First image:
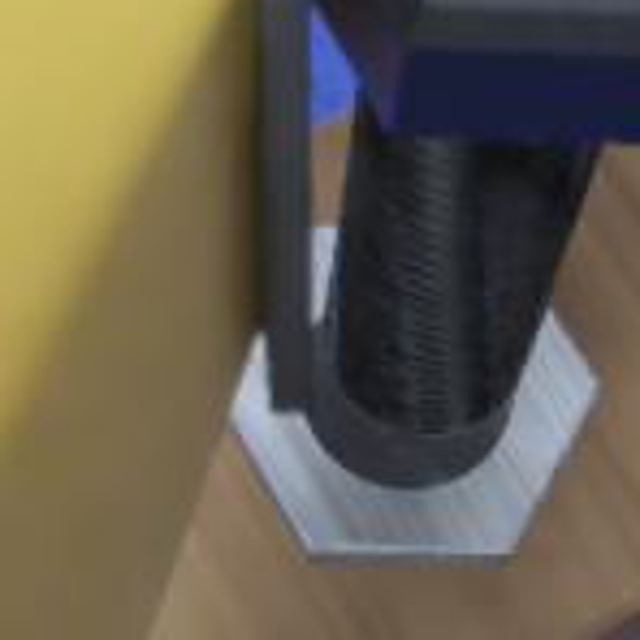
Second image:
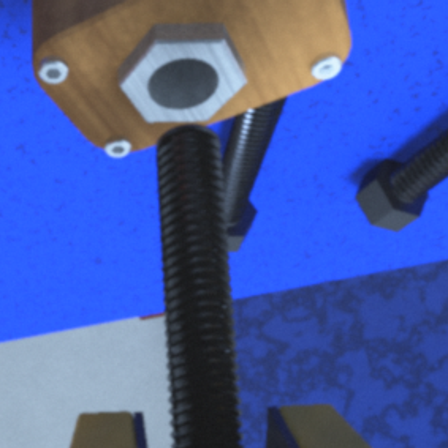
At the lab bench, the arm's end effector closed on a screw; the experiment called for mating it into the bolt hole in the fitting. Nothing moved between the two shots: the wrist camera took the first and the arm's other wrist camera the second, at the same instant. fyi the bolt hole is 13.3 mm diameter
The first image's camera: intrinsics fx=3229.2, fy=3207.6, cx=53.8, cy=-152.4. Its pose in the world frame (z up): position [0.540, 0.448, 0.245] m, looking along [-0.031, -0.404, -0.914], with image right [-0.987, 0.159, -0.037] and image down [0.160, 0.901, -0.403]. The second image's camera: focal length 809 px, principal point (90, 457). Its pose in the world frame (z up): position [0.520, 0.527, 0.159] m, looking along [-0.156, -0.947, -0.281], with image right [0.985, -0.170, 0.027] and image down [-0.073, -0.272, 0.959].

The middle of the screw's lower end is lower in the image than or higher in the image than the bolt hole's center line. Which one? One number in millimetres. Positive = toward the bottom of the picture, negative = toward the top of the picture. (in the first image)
1

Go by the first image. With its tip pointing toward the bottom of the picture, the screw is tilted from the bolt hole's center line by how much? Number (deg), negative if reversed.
1

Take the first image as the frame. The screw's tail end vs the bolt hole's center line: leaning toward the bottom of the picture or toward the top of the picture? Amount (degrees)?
up, 1°

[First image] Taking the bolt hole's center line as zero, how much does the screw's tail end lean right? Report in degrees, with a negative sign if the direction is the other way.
0

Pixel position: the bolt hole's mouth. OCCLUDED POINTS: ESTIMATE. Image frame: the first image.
(406, 382)

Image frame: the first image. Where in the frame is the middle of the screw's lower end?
(424, 341)

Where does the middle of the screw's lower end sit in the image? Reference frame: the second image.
(187, 143)

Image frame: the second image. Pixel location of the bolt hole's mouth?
(183, 84)

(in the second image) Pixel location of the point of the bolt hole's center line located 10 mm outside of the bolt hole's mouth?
(186, 130)

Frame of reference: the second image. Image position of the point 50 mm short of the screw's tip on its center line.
(204, 406)

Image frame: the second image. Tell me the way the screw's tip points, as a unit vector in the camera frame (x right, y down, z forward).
[-0.03, -0.96, 0.26]

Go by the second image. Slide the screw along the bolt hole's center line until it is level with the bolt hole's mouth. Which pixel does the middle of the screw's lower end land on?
(182, 80)

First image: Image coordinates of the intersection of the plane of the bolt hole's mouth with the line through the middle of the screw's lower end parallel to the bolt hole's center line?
(409, 399)
